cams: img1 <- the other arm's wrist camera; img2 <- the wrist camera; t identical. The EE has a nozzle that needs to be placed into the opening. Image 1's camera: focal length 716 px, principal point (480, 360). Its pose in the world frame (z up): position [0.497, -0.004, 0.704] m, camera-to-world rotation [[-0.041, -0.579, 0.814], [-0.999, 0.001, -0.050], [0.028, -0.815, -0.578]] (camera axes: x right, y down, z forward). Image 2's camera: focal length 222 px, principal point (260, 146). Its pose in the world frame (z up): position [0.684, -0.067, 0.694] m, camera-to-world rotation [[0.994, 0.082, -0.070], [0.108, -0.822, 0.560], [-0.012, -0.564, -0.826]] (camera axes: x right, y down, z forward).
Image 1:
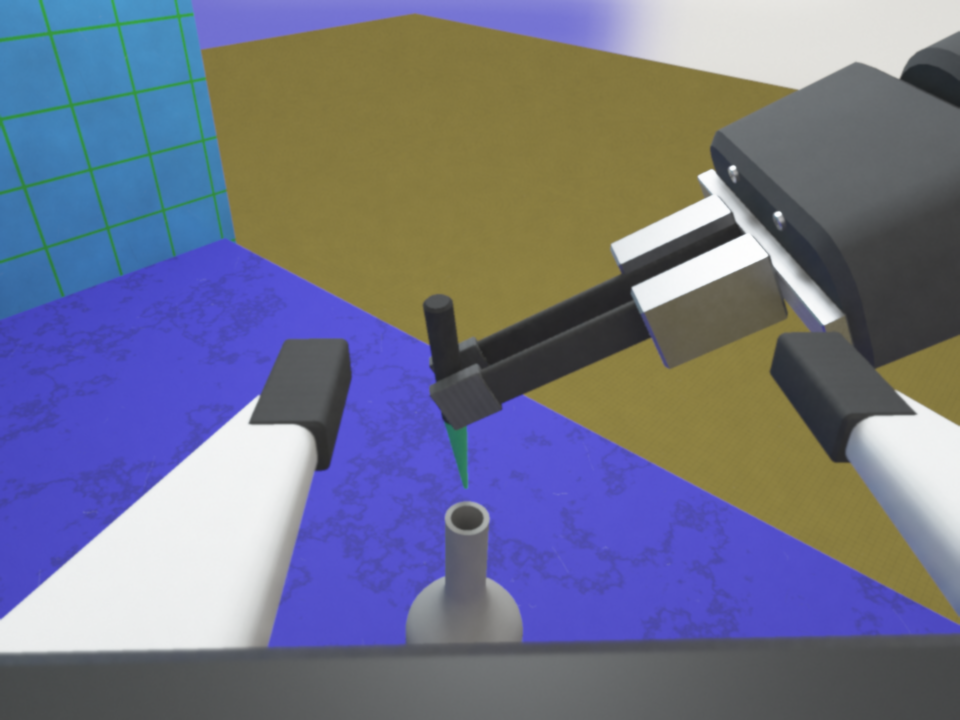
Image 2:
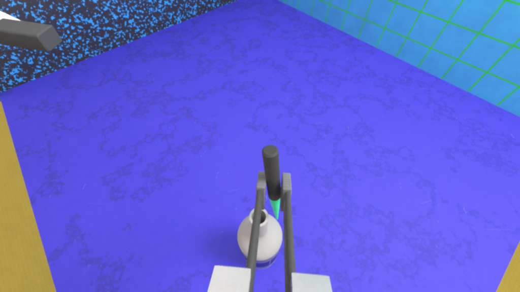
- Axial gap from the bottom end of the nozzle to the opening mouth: 0 mm
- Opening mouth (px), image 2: (258, 216)
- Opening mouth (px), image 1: (467, 517)
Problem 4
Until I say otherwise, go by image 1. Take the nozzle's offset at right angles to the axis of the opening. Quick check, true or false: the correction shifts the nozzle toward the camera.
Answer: True
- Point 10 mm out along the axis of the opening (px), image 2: (258, 212)
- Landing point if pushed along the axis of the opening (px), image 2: (276, 218)
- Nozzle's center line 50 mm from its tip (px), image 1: (451, 392)
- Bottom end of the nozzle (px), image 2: (276, 218)
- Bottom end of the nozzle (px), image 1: (465, 487)
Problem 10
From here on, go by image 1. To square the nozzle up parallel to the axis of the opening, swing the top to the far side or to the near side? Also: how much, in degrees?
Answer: Far side, 6 degrees
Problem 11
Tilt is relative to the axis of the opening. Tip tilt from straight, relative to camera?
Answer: 6° away from the camera.
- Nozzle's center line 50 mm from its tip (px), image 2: (273, 186)
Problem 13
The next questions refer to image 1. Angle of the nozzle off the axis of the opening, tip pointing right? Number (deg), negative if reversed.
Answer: 6
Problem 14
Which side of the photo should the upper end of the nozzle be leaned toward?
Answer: The right.
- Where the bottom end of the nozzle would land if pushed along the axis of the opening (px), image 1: (465, 487)
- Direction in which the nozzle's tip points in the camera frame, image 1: [0.08, 0.75, 0.66]
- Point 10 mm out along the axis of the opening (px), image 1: (467, 498)
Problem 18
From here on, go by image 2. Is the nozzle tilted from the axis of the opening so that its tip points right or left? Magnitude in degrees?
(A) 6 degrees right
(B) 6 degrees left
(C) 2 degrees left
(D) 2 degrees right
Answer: A
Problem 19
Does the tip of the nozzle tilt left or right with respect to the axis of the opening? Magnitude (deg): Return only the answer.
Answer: Right, 6 degrees
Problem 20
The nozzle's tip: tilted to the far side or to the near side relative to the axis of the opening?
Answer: Near side
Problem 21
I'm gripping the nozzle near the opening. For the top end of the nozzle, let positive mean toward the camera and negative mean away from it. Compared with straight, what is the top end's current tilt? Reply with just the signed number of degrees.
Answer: -7
